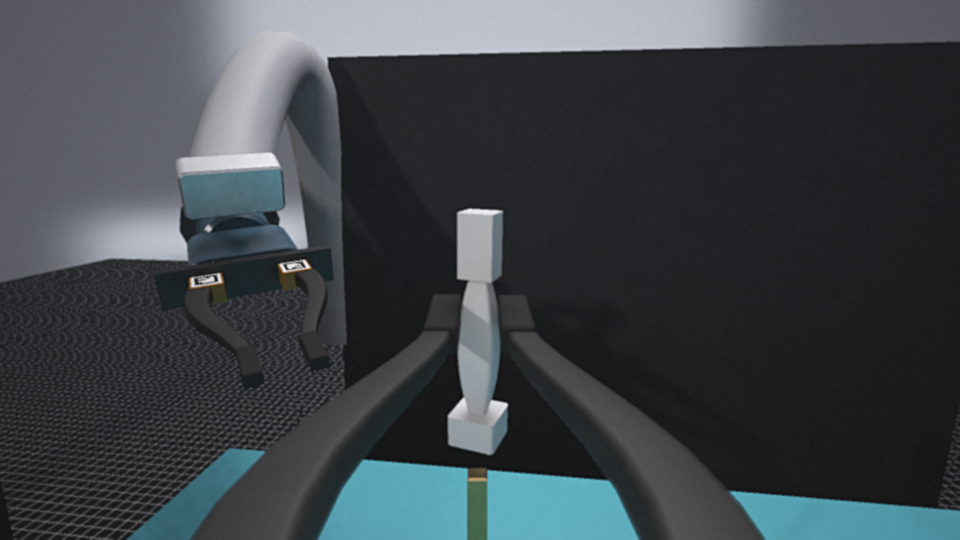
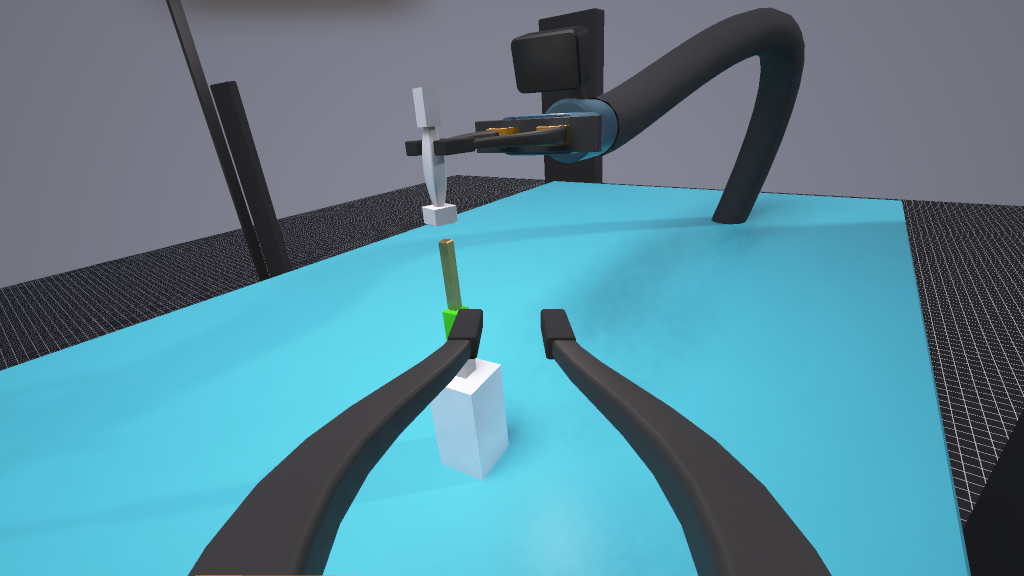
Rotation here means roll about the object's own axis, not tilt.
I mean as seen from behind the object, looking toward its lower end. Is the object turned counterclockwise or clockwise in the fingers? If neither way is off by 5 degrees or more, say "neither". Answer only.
clockwise
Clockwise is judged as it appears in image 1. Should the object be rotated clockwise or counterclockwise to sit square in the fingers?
counterclockwise
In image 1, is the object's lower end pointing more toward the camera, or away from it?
away
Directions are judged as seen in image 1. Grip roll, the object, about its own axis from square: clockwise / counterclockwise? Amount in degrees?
clockwise, 21 degrees
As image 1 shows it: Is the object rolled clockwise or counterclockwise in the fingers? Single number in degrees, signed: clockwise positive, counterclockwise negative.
21
